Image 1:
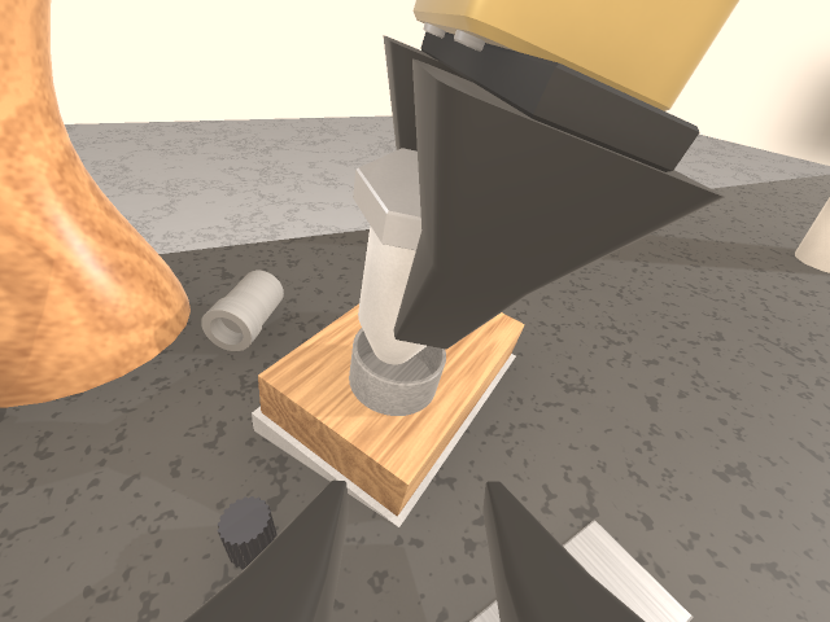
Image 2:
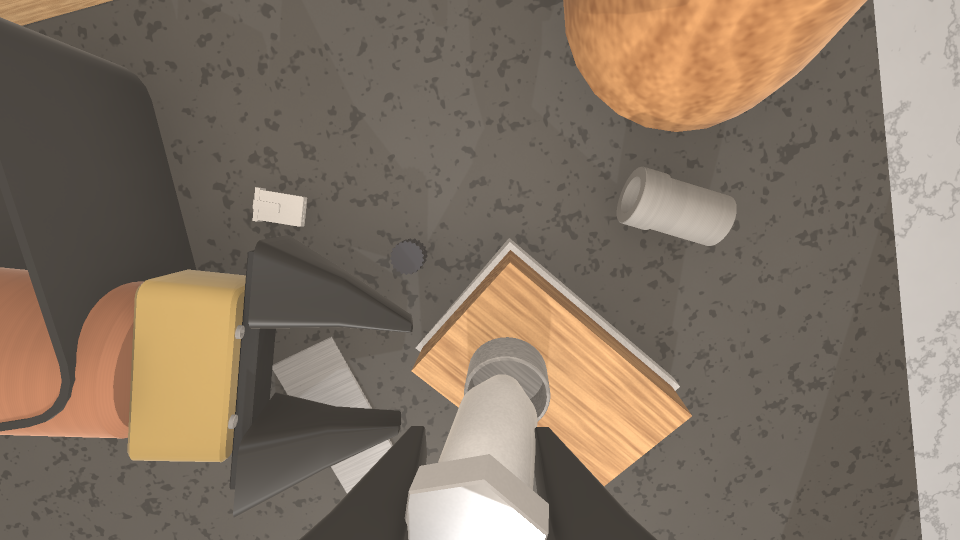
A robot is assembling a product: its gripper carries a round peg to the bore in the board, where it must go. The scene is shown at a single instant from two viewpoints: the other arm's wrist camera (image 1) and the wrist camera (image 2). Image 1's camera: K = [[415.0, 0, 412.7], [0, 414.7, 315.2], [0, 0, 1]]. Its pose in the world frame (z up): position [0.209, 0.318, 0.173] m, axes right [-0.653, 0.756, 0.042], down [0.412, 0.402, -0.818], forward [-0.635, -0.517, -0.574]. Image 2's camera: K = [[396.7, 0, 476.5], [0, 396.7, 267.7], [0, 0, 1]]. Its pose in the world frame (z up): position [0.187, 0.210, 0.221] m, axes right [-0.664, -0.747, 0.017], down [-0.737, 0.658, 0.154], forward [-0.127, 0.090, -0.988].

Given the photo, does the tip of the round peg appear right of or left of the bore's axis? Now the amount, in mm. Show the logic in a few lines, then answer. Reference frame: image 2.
Tip at [503, 390], bore at [506, 395]
Gap along the axis ≈ 0.8 mm
Pushed straight in, it lands at [503, 389]
Its miss has a component of 3.4 px left
Scale that way ≈ 2.71 px/mm
Offset = 3.4 / 2.71 = 1.3 mm
So: left, 1.3 mm
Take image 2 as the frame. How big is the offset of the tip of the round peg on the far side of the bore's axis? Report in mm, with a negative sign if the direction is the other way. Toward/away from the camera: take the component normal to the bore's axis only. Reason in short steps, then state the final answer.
Image 2: tip at [503, 390], bore at [506, 395]
Image 1: tip at [392, 348], bore at [400, 348]
Let g be the gap along the axis, d the offset away from image 2's camera, and s the offset to the right in image 2
s ≈ -1.3 mm
In image 2 it looks -1.9 mm out along the axis: 0.56 g + 0.83 d + 0.01 s = -1.9
In image 1 it looks -2.5 mm across the axis (right is positive): 0.97 d - 0.24 s = -2.5
Solving: g = 0.9 mm, d = -2.9 mm
So: -2.9
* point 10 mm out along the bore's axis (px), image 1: [405, 326]
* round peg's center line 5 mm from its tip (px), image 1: [395, 339]
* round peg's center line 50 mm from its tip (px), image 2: [478, 503]
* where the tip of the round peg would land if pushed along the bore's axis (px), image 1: [392, 350]
